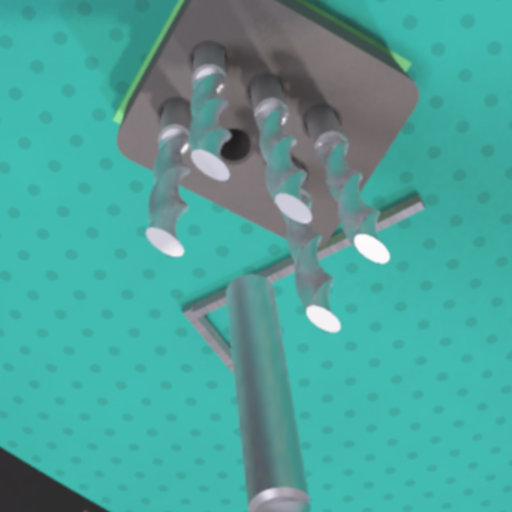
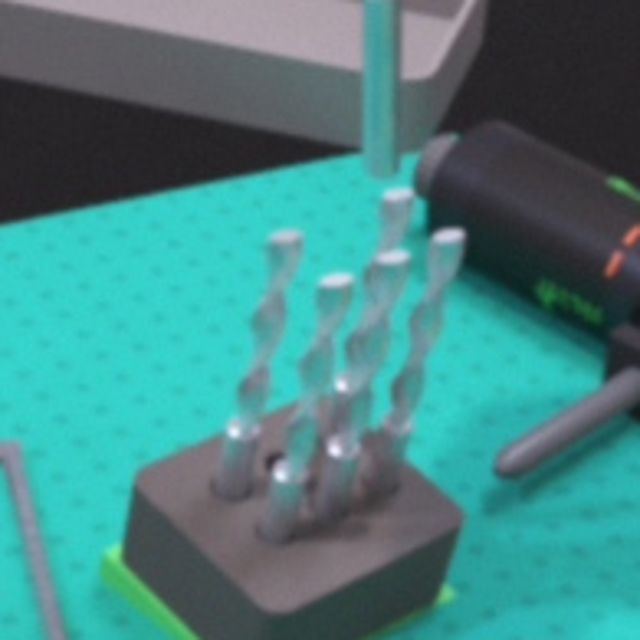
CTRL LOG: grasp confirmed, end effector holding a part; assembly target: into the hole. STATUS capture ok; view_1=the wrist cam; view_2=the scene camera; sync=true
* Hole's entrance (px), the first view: (234, 146)
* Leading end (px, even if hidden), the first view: (249, 290)
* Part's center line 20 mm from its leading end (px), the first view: (262, 387)
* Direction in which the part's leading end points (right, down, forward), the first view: [-0.09, -0.54, 0.84]
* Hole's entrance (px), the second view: (284, 463)
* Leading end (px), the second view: (381, 171)
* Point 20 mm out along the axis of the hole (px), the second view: (300, 394)
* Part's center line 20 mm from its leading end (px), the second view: (382, 80)
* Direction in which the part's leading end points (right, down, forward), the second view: [0.00, 0.73, 0.69]
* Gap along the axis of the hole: 79 mm
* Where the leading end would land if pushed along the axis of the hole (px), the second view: (307, 472)
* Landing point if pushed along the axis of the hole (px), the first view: (233, 124)

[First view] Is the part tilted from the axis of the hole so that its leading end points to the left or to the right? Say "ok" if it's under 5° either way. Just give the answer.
ok

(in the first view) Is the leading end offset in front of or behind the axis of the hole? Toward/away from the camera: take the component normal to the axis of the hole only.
In front

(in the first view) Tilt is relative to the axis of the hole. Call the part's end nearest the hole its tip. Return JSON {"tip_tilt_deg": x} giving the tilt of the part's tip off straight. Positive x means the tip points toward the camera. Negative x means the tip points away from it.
{"tip_tilt_deg": 11.3}

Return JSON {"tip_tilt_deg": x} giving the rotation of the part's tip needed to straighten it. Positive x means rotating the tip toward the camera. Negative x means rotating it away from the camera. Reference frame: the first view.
{"tip_tilt_deg": -11.3}

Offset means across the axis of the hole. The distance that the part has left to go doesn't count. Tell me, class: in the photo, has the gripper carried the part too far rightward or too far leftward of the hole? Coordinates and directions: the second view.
It has carried it too far rightward.

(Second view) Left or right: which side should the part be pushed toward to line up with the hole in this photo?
left
